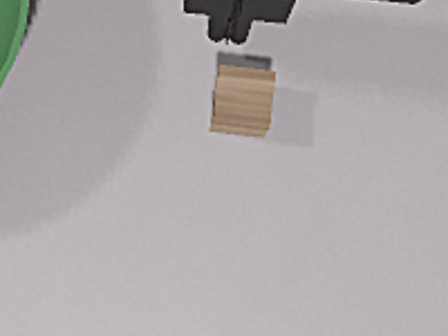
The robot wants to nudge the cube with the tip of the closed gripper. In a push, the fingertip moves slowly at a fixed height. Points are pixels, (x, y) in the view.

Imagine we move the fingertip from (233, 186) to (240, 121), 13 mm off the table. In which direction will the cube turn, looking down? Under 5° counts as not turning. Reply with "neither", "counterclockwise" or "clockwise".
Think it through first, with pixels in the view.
In the view, it goes mostly up.
The center of mass is at (242, 102).
The push's line passes through the center of mass.
Pushing up, through the center of mass, slides it with almost no turn.
Answer: neither
